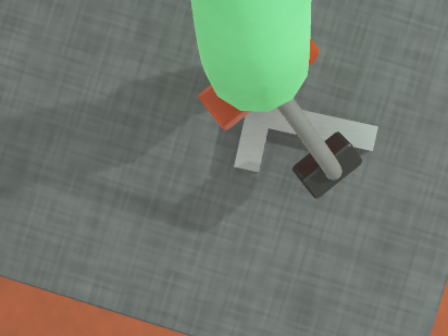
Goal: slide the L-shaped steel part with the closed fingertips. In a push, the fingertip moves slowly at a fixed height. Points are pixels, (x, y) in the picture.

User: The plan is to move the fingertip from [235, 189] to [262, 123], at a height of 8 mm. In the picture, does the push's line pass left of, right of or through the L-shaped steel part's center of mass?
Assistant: Left of it

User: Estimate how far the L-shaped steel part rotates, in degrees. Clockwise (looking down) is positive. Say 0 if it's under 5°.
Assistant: 26
